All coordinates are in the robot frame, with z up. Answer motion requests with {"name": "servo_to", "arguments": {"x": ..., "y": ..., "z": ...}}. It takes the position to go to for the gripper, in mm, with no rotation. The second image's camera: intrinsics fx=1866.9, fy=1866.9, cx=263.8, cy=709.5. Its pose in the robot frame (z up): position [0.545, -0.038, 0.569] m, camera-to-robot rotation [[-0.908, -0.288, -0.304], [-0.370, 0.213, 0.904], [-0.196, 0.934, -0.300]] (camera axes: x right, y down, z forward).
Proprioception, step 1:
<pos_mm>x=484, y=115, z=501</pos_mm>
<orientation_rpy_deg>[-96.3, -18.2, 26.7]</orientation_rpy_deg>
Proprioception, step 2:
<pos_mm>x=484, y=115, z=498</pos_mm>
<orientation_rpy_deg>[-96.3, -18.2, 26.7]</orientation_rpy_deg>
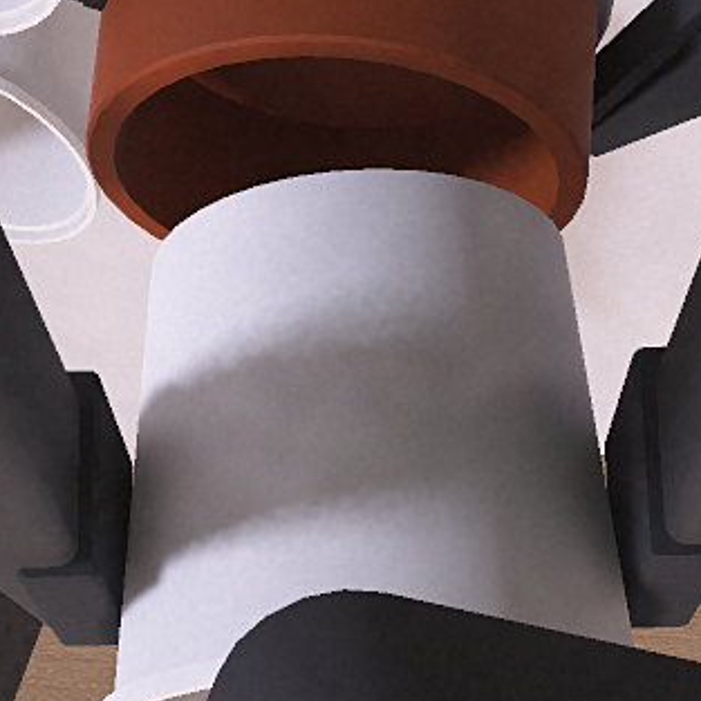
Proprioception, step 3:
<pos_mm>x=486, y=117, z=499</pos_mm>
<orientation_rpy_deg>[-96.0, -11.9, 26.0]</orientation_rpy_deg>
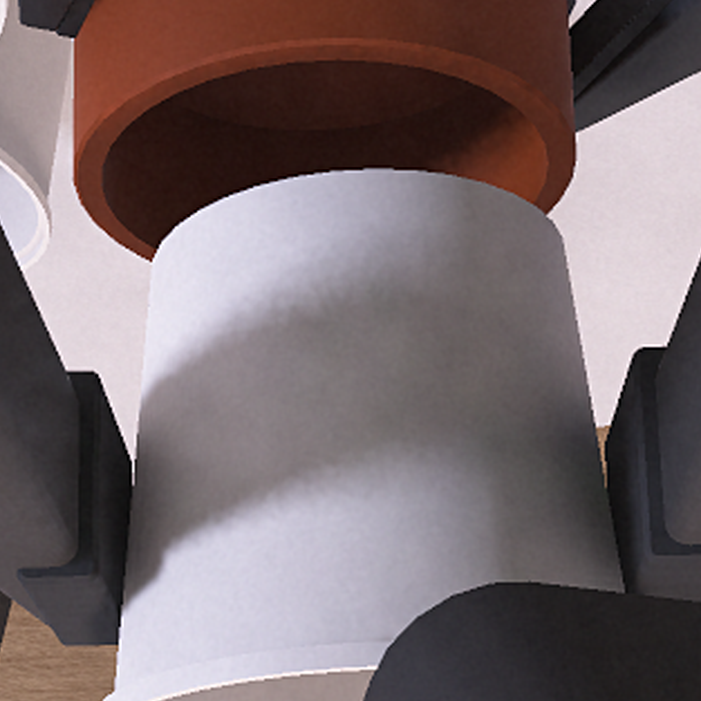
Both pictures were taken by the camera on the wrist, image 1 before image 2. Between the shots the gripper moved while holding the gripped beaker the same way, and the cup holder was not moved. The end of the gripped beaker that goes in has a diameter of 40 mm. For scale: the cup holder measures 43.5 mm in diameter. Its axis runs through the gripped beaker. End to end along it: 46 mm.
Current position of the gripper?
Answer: x=486, y=117, z=499
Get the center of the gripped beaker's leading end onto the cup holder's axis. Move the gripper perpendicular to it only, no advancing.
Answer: {"name": "servo_to", "arguments": {"x": 489, "y": 118, "z": 500}}
